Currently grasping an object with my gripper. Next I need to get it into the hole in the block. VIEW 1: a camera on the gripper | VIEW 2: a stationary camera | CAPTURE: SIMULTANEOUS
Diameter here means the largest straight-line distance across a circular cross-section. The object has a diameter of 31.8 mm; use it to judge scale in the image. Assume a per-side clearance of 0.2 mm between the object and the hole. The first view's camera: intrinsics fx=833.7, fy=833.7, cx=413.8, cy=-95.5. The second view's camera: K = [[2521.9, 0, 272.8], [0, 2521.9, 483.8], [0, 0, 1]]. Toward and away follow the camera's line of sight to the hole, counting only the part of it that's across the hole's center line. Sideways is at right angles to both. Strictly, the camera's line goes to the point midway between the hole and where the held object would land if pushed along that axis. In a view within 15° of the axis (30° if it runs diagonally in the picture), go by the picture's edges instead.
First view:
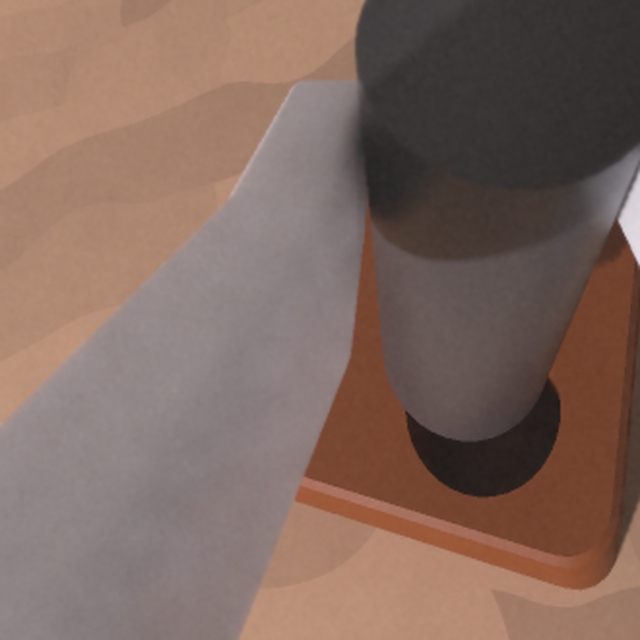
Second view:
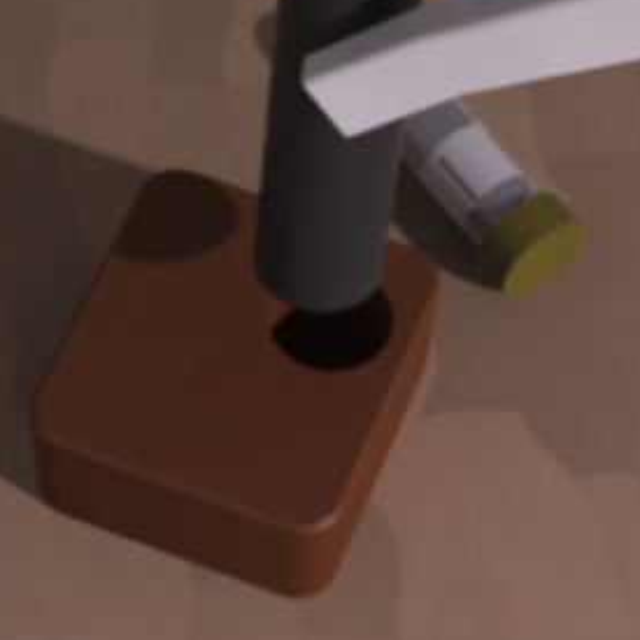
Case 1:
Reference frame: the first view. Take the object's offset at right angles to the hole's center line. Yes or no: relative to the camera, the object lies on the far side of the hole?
Yes

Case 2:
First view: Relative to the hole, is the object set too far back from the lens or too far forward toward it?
Too far back from the lens, 4.0 mm.

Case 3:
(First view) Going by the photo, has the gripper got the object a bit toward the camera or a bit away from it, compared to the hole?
A bit away from the camera, 4.0 mm.

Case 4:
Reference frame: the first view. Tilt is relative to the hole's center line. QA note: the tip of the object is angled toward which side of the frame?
Left

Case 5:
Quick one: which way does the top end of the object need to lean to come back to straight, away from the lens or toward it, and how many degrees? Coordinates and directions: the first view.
Away from the lens, 5°

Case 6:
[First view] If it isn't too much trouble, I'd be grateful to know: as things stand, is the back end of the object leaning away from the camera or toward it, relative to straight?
Toward

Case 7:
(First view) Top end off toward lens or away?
toward
